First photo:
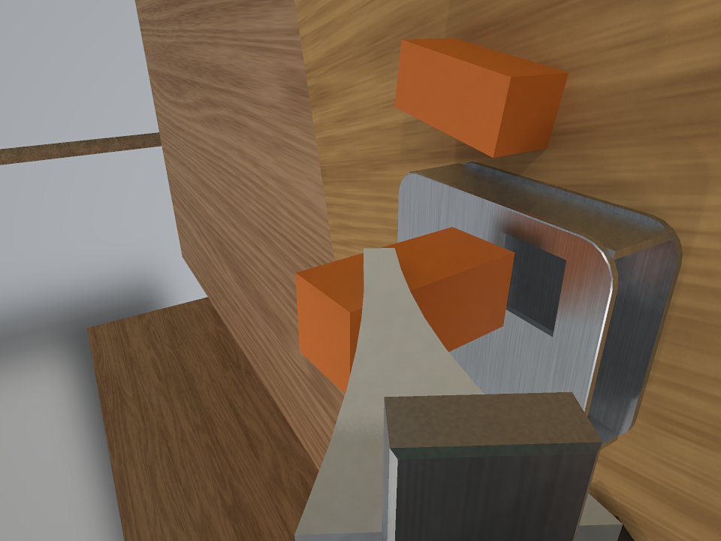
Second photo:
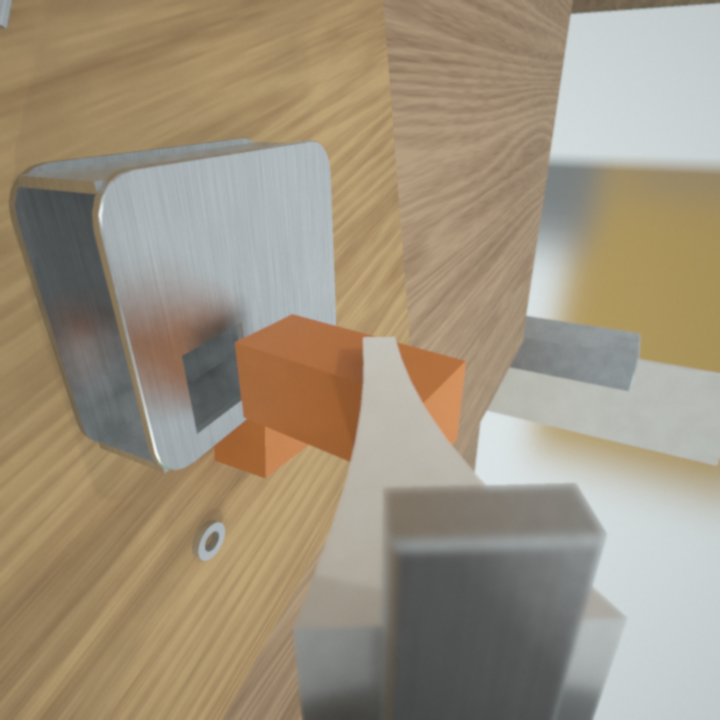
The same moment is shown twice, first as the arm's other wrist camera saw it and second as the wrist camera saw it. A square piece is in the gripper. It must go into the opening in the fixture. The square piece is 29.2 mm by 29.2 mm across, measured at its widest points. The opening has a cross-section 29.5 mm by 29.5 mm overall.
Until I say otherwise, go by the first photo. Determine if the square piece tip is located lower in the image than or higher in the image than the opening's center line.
Higher
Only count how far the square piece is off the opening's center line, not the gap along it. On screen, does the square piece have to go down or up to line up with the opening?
Down
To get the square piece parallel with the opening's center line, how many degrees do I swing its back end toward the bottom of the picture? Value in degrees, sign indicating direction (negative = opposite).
-3
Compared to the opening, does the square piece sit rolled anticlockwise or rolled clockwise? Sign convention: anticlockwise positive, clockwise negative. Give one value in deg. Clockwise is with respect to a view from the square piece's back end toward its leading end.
-1
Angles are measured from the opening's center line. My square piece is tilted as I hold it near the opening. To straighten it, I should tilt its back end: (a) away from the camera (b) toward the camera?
a
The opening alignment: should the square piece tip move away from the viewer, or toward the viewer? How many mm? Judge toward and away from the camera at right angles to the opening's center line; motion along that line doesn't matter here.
Toward, 12 mm
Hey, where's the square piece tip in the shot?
(477, 275)
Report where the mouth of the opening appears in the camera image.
(526, 282)
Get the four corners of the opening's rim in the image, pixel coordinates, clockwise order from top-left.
(500, 231), (566, 260), (552, 337), (492, 301)
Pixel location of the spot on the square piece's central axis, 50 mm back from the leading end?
(369, 316)
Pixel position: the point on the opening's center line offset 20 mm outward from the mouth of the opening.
(483, 297)
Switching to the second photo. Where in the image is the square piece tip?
(268, 364)
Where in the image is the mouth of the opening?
(220, 376)
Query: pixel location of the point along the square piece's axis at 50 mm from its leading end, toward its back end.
(389, 405)
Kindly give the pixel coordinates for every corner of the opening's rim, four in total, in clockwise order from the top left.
(181, 355), (241, 321), (251, 393), (197, 434)
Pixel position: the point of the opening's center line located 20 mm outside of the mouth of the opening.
(267, 389)
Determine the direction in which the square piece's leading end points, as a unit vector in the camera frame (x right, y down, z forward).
[-0.84, -0.25, 0.48]
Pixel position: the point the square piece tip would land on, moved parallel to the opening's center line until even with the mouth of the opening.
(245, 358)
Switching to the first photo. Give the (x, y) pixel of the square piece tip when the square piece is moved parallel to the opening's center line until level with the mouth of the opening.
(497, 269)
